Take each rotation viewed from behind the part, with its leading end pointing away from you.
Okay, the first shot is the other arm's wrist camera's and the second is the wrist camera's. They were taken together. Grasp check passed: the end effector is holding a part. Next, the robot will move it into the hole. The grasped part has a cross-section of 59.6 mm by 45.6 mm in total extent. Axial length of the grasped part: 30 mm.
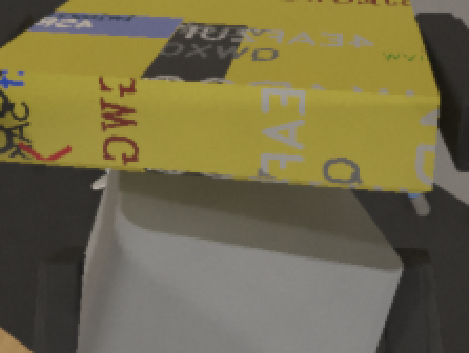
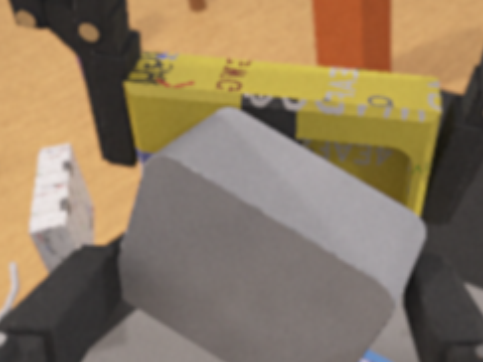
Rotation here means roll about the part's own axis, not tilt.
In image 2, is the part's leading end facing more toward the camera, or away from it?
Away

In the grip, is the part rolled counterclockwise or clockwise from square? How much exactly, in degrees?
Clockwise, 21.6 degrees

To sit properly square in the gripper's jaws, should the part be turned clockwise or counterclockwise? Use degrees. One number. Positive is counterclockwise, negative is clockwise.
+21.6
